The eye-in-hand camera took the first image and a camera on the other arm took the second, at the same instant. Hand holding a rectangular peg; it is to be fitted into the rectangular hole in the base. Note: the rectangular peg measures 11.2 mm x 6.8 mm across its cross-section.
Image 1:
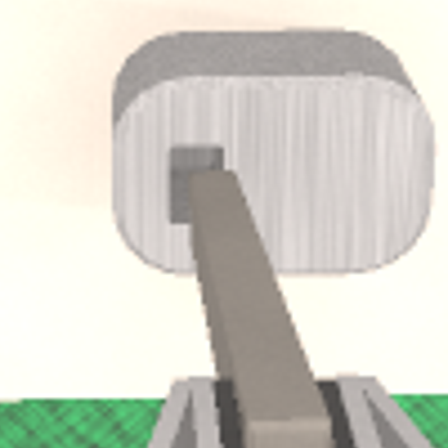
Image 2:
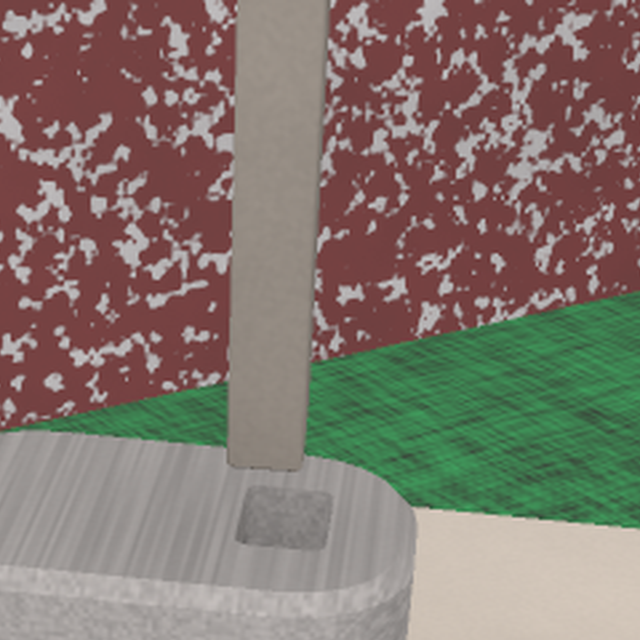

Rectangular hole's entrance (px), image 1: [195, 185]
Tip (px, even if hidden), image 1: [213, 208]
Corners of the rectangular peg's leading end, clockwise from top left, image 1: [191, 175], [231, 173], [234, 241], [194, 243]
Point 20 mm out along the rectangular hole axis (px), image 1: [203, 248]
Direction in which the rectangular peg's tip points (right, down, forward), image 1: [-0.01, -0.13, 0.99]
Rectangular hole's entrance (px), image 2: [285, 517]
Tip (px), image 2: [268, 437]
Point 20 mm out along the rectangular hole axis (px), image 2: [299, 313]
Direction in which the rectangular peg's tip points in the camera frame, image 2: [-0.05, 0.74, 0.67]
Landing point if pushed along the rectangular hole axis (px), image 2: [263, 514]
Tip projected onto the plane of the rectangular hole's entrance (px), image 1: [209, 185]
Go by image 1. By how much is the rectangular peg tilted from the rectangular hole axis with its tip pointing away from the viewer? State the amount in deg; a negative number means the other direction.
11.9
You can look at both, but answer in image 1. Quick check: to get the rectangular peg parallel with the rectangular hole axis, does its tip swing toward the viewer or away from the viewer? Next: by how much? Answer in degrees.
11.9° toward
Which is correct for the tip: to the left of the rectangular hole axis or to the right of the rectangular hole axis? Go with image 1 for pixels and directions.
Right
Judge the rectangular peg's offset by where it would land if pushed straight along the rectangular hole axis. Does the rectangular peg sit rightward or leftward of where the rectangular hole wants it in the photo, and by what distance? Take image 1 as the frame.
Rightward, 2.0 mm
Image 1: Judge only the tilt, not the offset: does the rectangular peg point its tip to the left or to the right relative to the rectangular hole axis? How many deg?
1.7° left
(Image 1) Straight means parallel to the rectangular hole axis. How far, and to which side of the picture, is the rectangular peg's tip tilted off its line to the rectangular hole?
1.7° to the left
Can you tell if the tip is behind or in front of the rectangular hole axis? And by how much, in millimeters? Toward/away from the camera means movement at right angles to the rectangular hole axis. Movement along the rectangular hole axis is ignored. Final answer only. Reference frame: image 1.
0.3 mm behind
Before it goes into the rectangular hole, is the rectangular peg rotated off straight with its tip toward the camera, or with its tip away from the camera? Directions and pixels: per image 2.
It's rotated with its tip away from the camera.
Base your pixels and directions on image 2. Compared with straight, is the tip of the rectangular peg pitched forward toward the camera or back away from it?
The tip is pitched back away from the camera.
